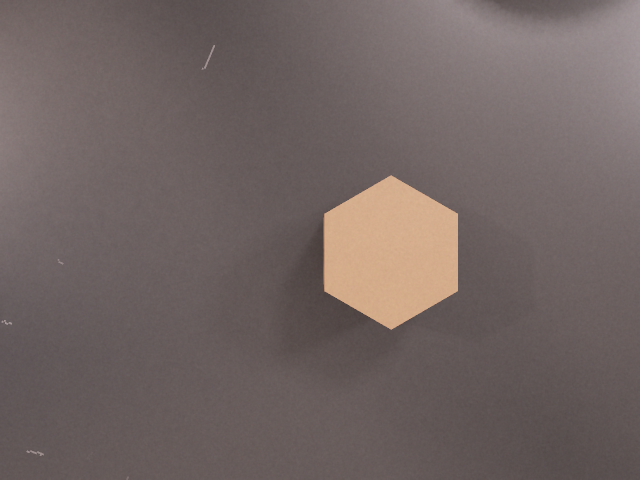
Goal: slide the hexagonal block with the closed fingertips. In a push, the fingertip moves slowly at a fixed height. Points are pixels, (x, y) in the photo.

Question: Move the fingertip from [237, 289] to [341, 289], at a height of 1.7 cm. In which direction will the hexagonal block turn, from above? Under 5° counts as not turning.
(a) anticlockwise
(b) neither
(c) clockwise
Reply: a
